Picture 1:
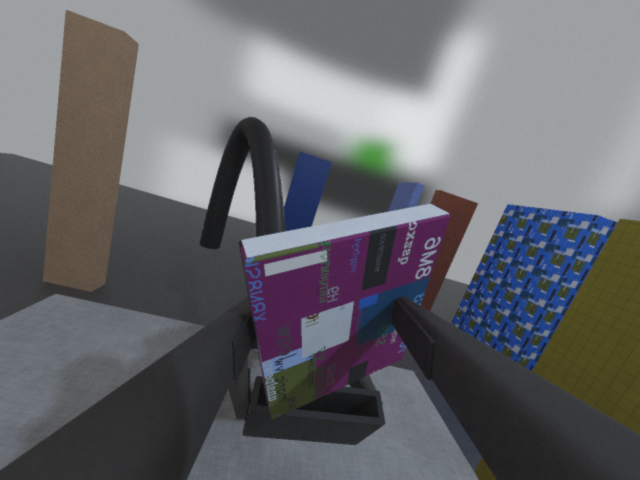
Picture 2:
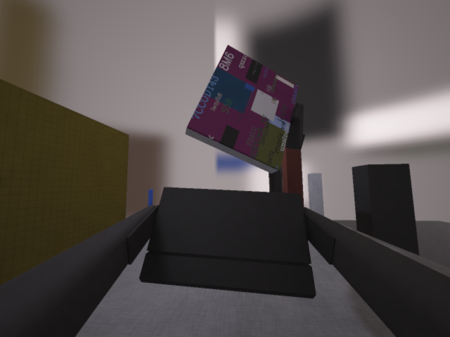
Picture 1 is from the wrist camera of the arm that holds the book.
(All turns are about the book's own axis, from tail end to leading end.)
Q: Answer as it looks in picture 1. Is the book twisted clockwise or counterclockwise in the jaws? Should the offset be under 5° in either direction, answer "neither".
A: Counterclockwise

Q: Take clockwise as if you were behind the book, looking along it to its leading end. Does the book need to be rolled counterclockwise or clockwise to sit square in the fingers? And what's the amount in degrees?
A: 23° clockwise

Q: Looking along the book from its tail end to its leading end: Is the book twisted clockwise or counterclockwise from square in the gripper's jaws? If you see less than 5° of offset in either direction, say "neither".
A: Counterclockwise

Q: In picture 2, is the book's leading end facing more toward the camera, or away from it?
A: Toward

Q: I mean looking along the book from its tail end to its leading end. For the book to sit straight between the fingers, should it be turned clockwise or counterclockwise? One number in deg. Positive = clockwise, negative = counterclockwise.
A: 23
